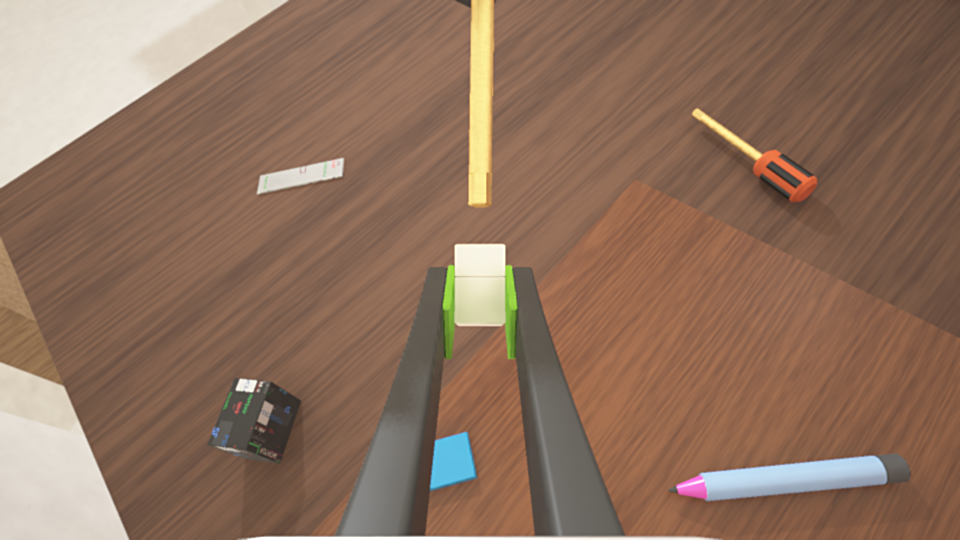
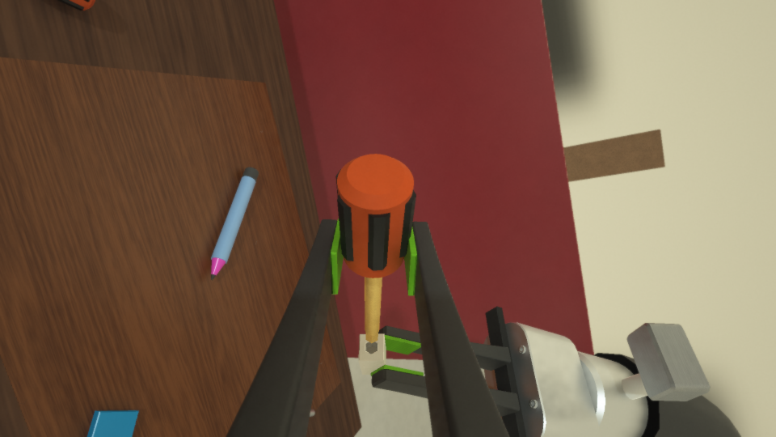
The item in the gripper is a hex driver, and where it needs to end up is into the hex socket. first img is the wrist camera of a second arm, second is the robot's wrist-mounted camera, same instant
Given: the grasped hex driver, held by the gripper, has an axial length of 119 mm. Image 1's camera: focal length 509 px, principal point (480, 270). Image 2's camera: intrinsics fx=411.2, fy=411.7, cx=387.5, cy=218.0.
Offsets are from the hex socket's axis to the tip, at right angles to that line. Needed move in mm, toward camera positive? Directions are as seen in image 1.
-1.3 mm

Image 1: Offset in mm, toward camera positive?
1.3 mm

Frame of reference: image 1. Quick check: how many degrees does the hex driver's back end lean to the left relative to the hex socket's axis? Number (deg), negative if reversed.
-1

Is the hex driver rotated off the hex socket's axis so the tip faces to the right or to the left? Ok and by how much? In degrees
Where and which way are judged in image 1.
1° left

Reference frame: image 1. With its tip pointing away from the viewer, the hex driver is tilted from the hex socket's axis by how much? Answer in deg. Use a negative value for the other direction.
5
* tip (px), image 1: (480, 205)
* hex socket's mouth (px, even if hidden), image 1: (479, 248)
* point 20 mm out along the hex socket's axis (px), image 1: (479, 186)
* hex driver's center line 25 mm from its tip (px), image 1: (481, 128)
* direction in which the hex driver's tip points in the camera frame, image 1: [-0.01, 1.00, -0.06]
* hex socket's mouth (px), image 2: (371, 346)
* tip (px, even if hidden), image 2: (371, 337)
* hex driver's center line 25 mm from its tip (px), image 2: (372, 315)
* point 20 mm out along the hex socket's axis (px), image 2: (368, 332)
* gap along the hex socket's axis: 13.4 mm
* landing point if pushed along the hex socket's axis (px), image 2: (373, 346)
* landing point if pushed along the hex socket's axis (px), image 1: (480, 247)

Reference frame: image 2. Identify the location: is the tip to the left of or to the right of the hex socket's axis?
right

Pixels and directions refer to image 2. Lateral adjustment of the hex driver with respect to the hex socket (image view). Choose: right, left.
Left
